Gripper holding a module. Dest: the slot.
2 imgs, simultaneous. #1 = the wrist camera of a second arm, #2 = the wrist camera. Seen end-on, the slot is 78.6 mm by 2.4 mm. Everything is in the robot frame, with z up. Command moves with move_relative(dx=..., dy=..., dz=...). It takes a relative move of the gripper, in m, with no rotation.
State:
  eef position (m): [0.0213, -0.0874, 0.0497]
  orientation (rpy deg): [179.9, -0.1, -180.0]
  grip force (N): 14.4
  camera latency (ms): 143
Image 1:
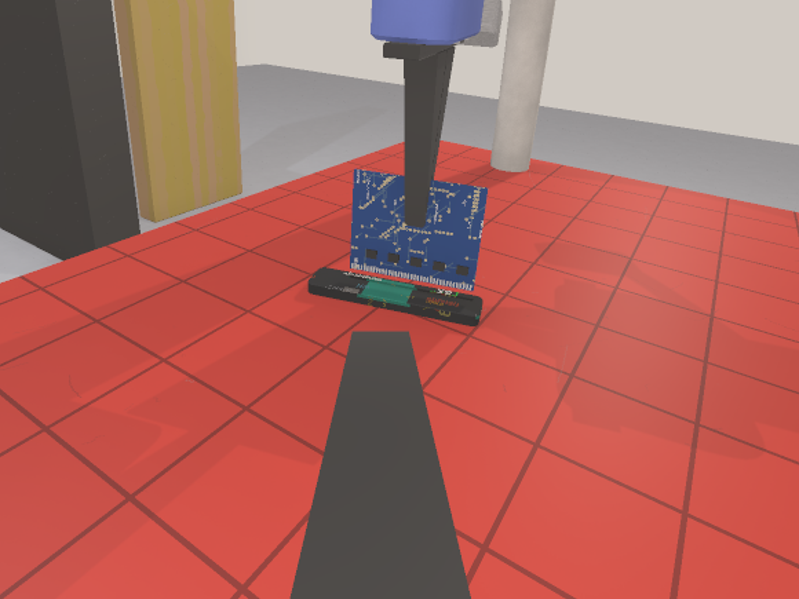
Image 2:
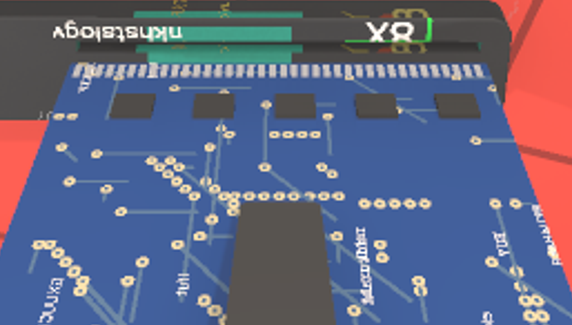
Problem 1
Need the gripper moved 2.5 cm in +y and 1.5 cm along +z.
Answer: move_relative(dx=0.0000, dy=0.0250, dz=0.0150)
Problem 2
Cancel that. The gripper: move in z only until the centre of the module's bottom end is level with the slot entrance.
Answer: move_relative(dx=0.0000, dy=0.0000, dz=-0.0062)
